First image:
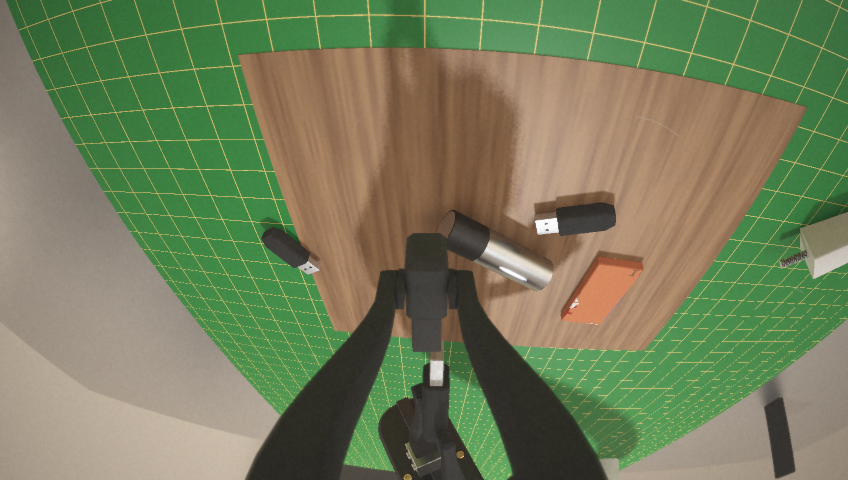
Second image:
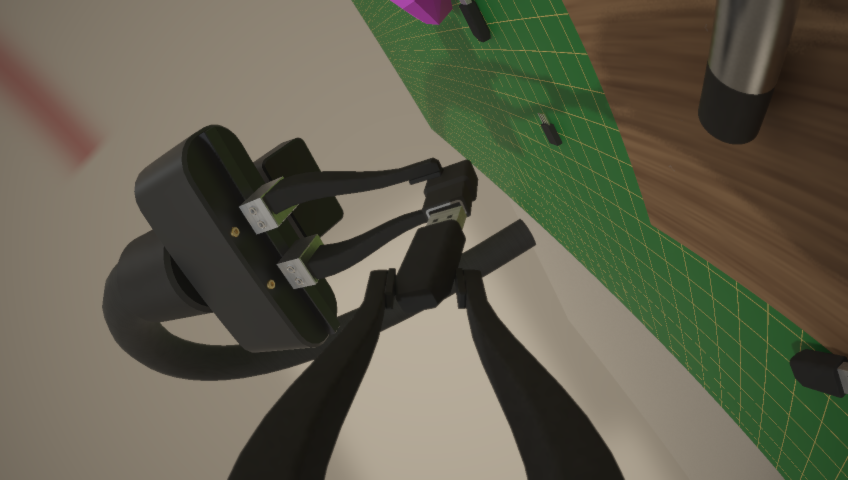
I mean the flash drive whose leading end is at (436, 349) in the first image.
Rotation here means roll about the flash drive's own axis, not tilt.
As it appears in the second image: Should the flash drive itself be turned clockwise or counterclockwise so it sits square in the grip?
clockwise
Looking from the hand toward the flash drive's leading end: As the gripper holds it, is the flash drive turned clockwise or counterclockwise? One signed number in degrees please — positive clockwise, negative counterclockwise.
-26
